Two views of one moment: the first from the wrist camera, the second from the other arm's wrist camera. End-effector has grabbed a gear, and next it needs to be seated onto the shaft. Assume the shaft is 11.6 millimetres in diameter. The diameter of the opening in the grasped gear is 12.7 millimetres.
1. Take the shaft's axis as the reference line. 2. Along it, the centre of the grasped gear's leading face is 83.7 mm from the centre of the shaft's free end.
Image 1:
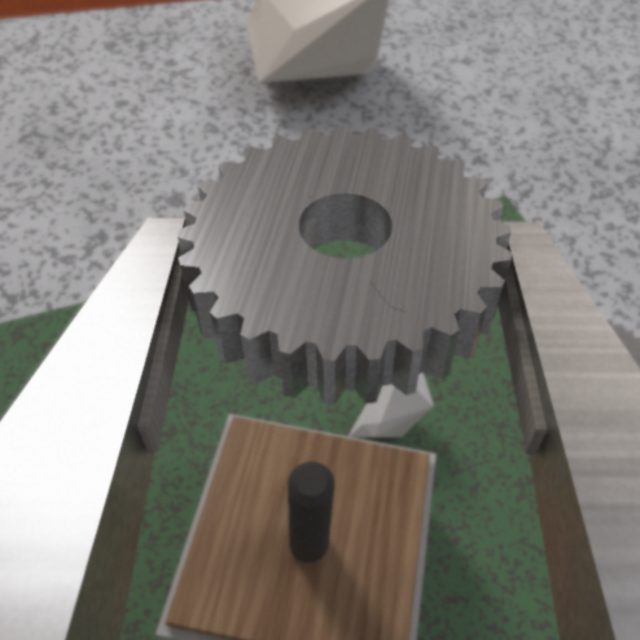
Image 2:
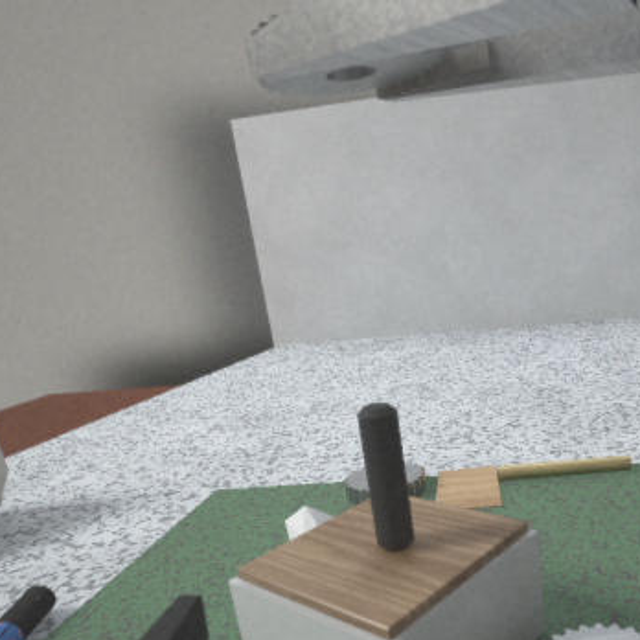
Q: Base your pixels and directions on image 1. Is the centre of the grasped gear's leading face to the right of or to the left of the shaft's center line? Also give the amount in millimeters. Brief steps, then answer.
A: Lower end at (344, 271), shaft at (311, 480)
Gap along the axis ≈ 83.7 mm
Pushed straight on, it lands at (326, 499)
Its miss has a component of 15.7 px to the right
Scale that way ≈ 4.19 px/mm
Offset = 15.7 / 4.19 = 3.7 mm
So: Right, 3.7 mm
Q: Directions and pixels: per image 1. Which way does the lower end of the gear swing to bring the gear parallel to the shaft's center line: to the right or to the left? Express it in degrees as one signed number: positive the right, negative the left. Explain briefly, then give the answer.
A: Lower end at (344, 271)
10 mm back along its center line: (345, 220)
If it were straight, that would be at (348, 222)
The difference has a component of 3.2 px to the left
At about 7.49 px/mm, that's 3.2 / 7.49 = 0.4 mm
Its back end leans asin(0.4 / 10) = 2° that way, so its lower end points to the right
So: -2
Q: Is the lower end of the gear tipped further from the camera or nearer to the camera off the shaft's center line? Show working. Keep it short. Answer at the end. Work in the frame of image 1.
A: If it were straight, the gear would be seen about 40° from end-on
It's seen about 42° from end-on
Its back end leans 42 - 40 = 2° further from the camera, so its lower end points nearer to the camera
So: Nearer
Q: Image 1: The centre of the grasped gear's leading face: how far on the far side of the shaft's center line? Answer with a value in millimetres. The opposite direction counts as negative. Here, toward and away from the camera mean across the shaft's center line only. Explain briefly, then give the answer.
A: Image 1: lower end at (344, 271), shaft at (311, 480)
Image 2: lower end at (351, 74), shaft at (376, 406)
Let g be the gap along the axis, d the offset away from image 1's camera, and s the offset to the right in image 1
s ≈ 3.8 mm
In image 1 it looks 29.0 mm out along the axis: 0.4 g + 0.92 d - 0.03 s = 29.0
In image 2 it looks 81.4 mm out along the axis: 0.97 g + 0.15 d + 0.19 s = 81.4
Solving: g = 83.9 mm, d = -4.8 mm
So: -4.8
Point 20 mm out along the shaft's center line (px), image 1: (312, 442)
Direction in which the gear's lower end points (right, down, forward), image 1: [-0.02, 0.68, 0.74]
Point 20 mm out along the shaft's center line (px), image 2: (366, 336)
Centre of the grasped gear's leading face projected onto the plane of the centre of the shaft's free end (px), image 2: (396, 403)
